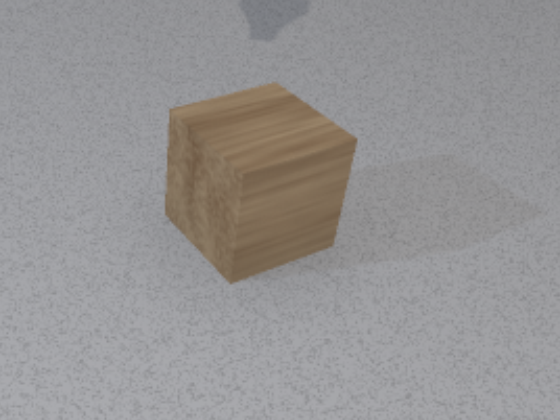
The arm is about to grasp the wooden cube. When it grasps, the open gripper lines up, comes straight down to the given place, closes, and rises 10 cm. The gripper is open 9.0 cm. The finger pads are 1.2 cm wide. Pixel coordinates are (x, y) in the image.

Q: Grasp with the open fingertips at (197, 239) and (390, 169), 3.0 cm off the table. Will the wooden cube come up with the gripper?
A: Yes.
